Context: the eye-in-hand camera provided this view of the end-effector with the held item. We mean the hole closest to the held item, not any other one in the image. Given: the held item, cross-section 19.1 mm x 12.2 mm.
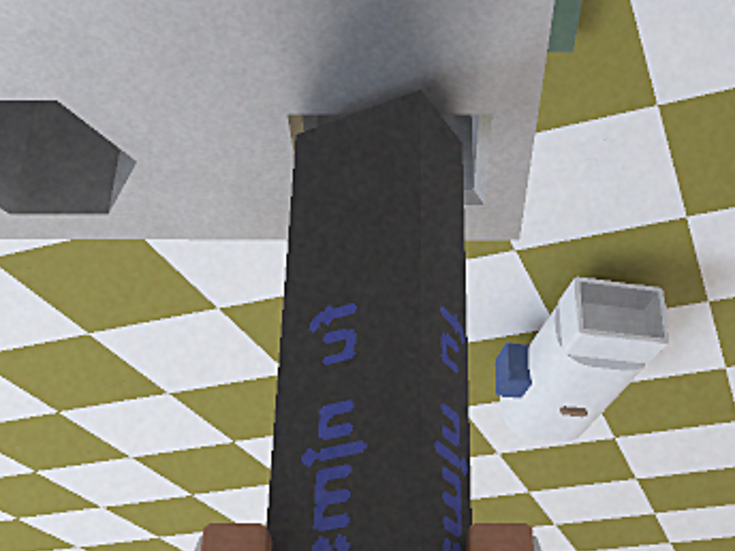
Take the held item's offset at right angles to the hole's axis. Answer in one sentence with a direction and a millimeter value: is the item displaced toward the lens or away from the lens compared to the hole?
It is displaced 7.8 mm toward the lens.
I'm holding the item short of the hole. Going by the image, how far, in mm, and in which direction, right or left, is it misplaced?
1.8 mm, left
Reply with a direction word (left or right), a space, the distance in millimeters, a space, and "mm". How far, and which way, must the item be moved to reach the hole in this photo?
right 1.8 mm
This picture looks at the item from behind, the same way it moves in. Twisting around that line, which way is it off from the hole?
Counterclockwise.
